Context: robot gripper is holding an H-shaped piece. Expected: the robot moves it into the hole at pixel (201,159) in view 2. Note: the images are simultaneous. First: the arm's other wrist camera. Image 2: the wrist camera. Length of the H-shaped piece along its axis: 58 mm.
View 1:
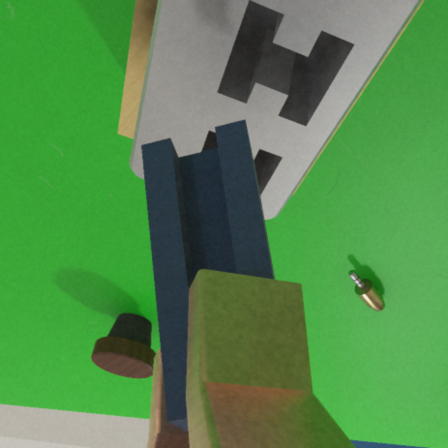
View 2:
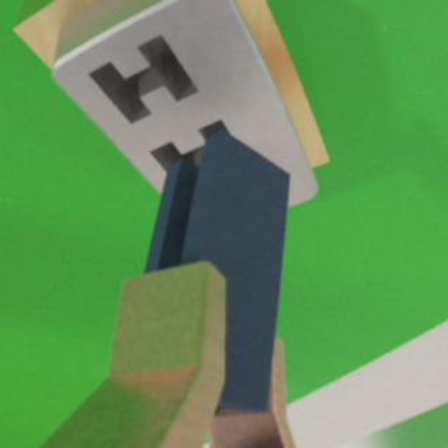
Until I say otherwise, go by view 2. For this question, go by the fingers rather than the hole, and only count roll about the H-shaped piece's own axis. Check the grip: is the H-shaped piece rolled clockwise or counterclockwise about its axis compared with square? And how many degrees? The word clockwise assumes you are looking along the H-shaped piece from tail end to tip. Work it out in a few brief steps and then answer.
Across its tip, its midline runs from (192, 149) to (260, 190)
Square in the fingers, that would run from (209, 142) to (243, 194)
So it's rolled about 27° counterclockwise
So: counterclockwise, 27°
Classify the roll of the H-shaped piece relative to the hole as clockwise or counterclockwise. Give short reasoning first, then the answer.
Across its tip, its midline runs from (192, 149) to (260, 190)
Matched to the hole, that would run from (209, 142) to (243, 194)
So it's rolled about 27° counterclockwise
So: counterclockwise
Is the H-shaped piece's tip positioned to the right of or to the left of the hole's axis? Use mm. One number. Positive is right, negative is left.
+6.3
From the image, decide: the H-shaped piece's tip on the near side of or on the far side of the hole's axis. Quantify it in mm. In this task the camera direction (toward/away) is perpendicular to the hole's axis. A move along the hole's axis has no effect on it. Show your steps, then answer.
View 2: tip at (228, 170), hole at (201, 159)
View 1: tip at (204, 165), hole at (280, 70)
Let g be the gap along the axis, d the offset away from view 2's camera, and s the offset to the right in view 2
s ≈ 6.3 mm
In view 2 it looks 3.9 mm out along the axis: 0.7 g + 0.71 d - 0.02 s = 3.9
In view 1 it looks 20.9 mm out along the axis: 0.62 g - 0.69 d - 0.38 s = 20.9
Solving: g = 20.9 mm, d = -15.0 mm
So: near side, 15.0 mm
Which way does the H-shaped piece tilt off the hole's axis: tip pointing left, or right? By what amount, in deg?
right, 18°
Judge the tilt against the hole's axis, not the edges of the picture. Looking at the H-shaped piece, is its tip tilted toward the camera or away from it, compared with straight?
toward
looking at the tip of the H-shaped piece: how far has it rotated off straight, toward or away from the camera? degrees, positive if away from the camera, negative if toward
-5°
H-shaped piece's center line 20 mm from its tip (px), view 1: (215, 244)
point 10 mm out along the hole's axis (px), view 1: (274, 102)
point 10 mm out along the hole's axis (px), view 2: (206, 183)
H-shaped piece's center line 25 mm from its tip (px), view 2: (213, 258)
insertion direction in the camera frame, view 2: [-0.15, -0.90, 0.41]
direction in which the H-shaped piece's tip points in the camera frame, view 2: [0.14, -0.95, 0.29]
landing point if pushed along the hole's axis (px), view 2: (215, 118)
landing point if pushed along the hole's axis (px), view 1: (220, 98)
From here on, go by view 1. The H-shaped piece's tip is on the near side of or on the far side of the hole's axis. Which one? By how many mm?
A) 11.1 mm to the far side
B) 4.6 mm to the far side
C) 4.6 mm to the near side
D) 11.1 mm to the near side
A
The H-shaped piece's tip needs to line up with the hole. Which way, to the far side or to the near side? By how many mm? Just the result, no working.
near side, 11.1 mm
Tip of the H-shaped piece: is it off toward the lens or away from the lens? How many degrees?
Toward the lens, 3°
